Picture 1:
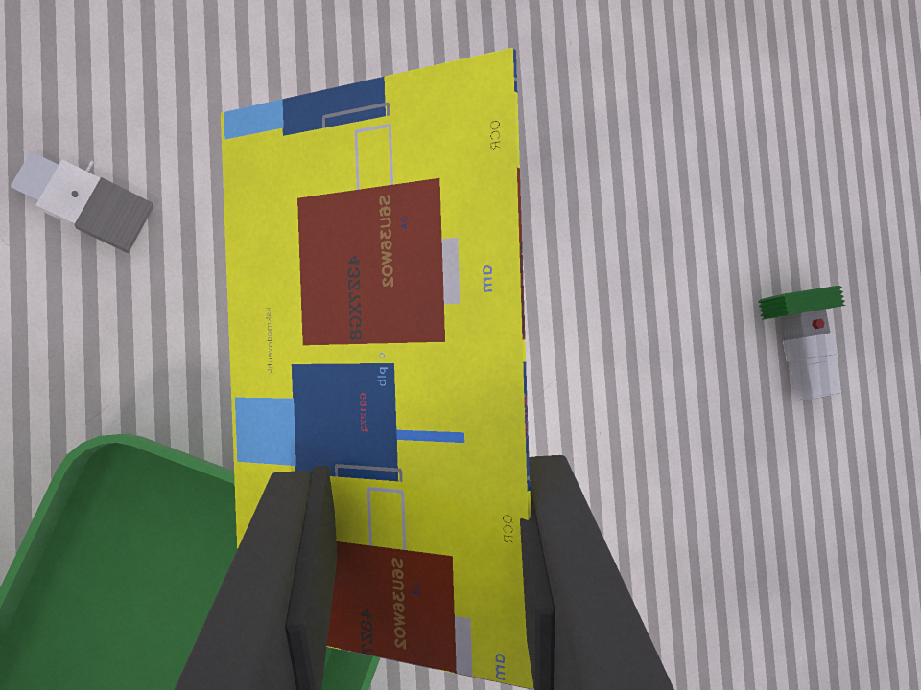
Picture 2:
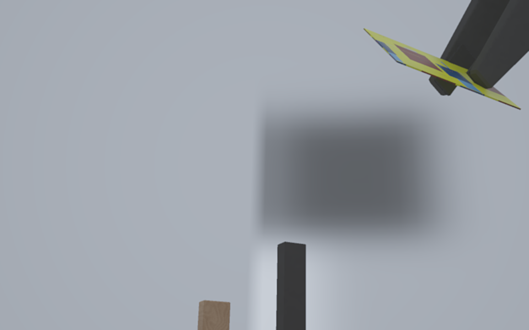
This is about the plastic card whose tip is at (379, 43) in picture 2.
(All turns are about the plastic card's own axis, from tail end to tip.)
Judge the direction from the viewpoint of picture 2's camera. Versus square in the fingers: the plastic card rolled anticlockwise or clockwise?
Clockwise
